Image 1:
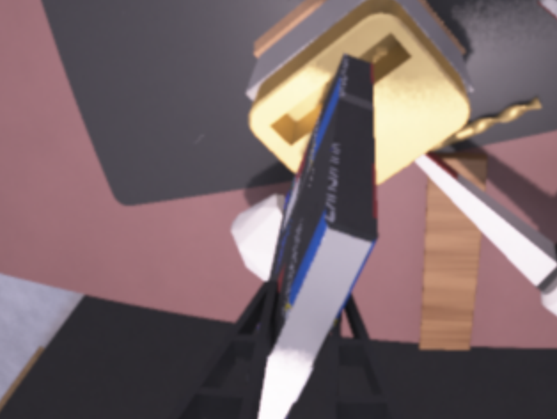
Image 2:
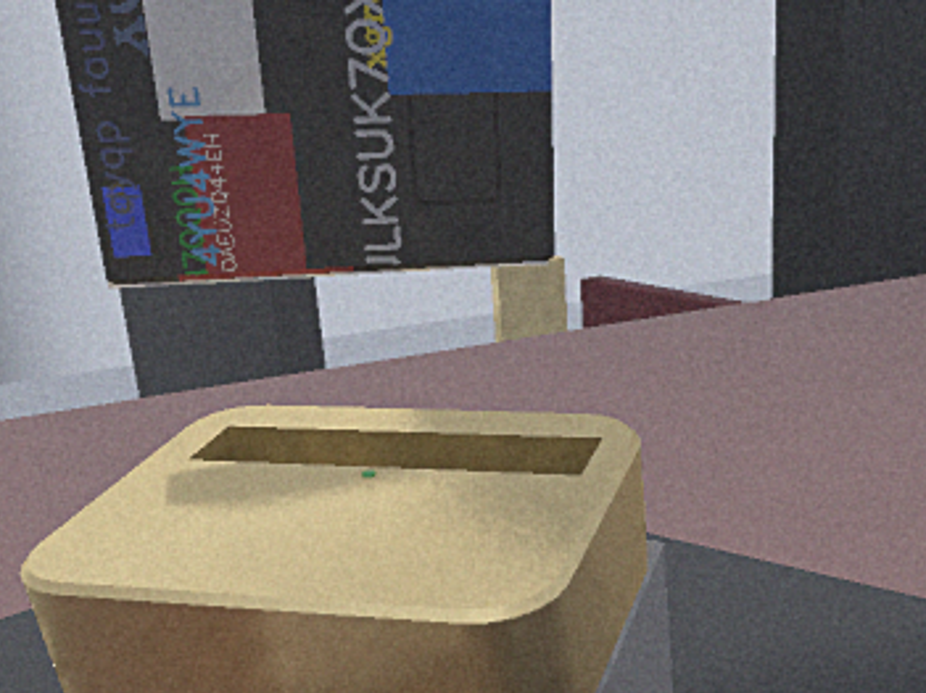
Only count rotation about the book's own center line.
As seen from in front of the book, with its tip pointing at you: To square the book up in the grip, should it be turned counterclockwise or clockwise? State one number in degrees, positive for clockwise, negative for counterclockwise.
+21
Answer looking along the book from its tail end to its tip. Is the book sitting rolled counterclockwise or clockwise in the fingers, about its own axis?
clockwise
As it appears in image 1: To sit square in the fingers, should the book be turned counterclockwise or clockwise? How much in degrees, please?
21 degrees counterclockwise
